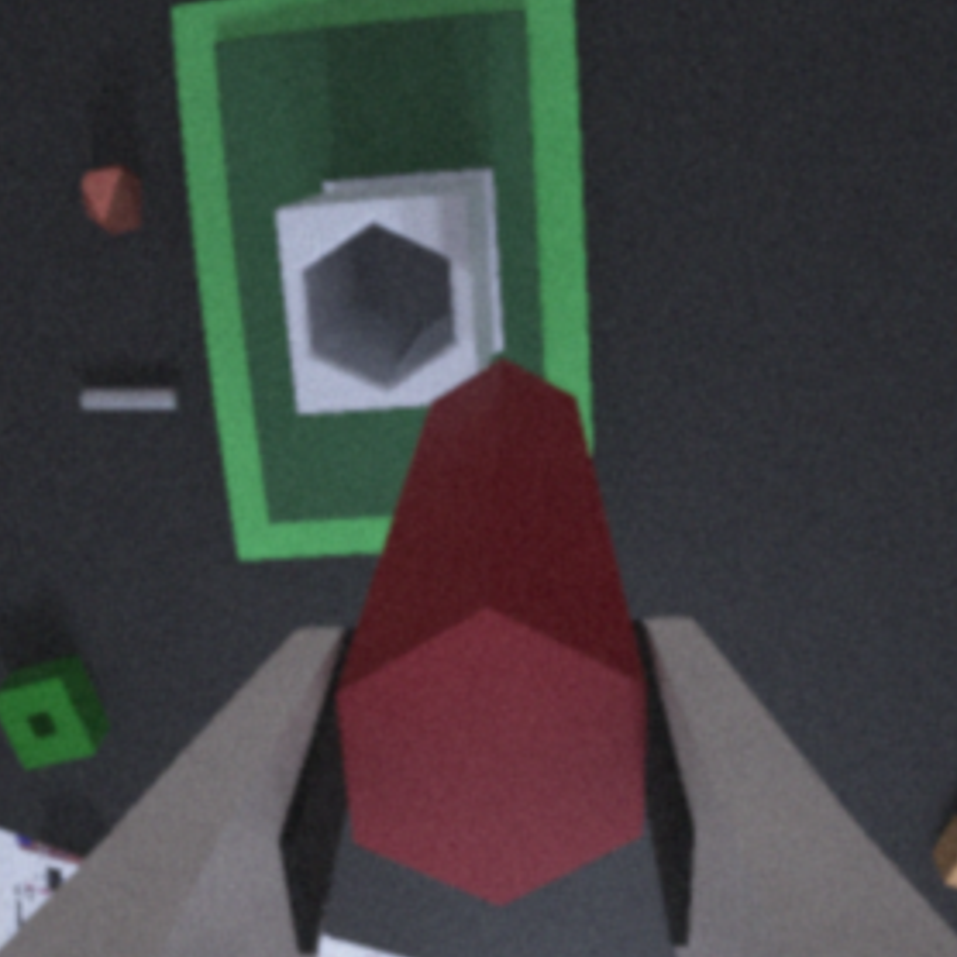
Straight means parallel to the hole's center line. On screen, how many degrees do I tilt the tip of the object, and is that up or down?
2°, up
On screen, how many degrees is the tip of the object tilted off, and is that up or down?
2°, down
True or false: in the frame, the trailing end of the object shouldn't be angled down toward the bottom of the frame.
False
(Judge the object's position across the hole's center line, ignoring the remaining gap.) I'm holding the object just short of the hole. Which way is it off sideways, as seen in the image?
Right.
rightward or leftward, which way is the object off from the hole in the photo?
rightward
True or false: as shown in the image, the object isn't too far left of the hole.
True
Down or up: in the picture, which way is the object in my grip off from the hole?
down
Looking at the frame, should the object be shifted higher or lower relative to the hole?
Higher
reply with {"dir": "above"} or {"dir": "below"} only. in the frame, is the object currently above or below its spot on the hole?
{"dir": "below"}
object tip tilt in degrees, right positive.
-2
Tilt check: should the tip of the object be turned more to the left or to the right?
right
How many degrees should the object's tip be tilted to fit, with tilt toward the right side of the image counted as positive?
2°
